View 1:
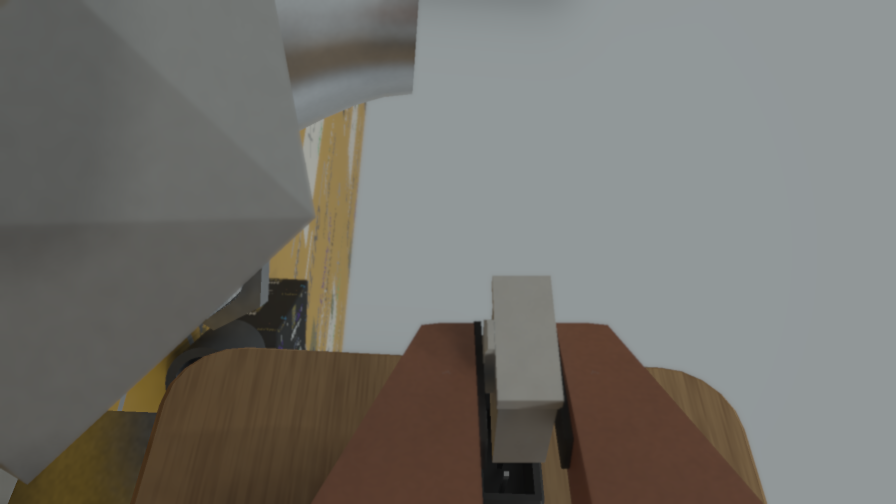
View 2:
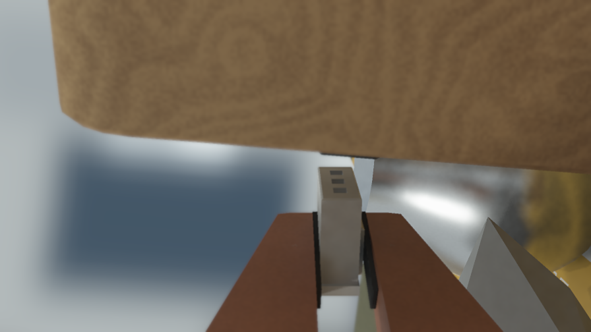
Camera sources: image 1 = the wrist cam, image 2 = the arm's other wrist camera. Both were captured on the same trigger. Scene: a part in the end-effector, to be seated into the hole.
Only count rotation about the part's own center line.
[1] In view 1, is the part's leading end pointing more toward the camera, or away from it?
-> Away
